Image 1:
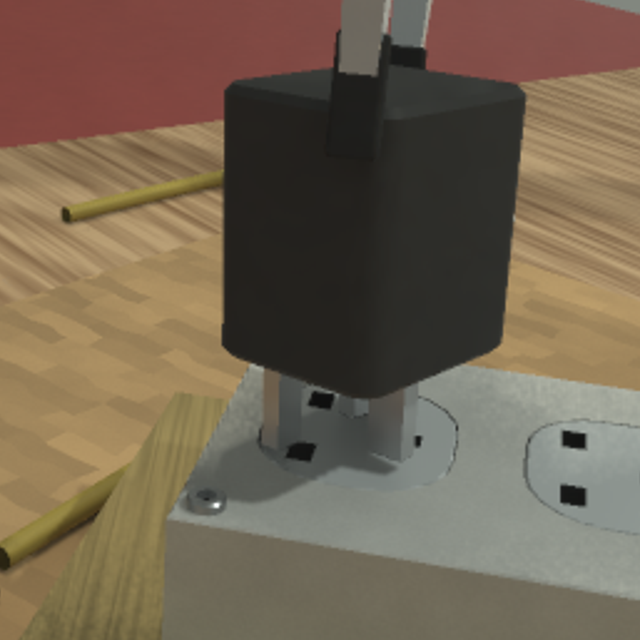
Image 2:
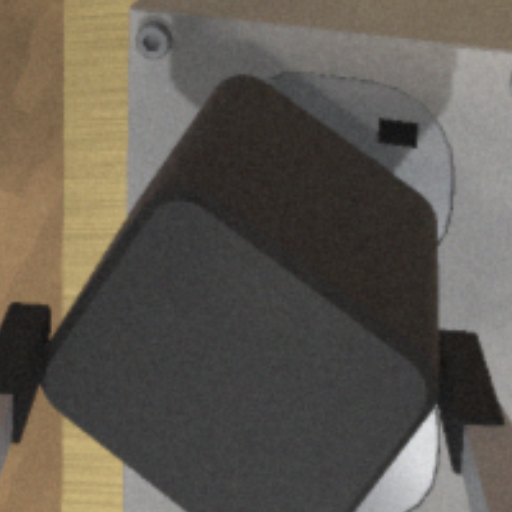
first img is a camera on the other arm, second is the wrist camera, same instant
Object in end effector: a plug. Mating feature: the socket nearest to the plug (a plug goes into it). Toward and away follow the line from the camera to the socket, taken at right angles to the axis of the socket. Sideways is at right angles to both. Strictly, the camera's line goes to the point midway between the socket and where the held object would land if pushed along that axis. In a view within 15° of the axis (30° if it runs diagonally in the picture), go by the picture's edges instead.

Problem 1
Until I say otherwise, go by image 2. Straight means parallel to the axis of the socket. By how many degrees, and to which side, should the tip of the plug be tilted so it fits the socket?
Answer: 3° to the right

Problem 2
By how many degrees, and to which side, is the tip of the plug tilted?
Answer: 3° to the left

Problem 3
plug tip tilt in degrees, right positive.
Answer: -3

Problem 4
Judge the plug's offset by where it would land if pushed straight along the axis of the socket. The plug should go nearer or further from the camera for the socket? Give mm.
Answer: Nearer, 2.8 mm.

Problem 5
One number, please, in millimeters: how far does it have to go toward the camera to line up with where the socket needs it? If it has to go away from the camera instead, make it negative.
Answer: +2.8 mm

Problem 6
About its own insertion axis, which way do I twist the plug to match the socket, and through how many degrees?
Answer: Counterclockwise, through 31 degrees.

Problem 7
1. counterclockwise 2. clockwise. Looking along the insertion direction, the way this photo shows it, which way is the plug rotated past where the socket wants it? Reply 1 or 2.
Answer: 2

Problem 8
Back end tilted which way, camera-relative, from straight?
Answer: Toward the camera.

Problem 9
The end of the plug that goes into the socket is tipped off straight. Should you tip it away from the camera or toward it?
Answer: toward

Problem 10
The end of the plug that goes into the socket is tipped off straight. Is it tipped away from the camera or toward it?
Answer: away

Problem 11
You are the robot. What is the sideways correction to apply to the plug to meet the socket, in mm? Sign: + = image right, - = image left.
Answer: +6.6 mm

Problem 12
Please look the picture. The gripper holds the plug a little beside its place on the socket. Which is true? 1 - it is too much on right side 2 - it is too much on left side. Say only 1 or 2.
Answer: 2
